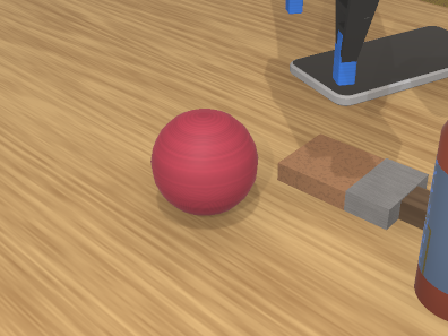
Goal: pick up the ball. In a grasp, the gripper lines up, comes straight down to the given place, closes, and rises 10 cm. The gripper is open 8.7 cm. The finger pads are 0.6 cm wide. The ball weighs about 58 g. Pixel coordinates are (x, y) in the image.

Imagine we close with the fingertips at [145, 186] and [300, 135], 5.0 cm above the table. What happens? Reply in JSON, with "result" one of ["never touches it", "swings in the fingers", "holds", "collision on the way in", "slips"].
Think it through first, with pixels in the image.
Way in: clear.
Between the pads: nothing. They close 1.1 cm to the side of it.
Answer: {"result": "never touches it"}
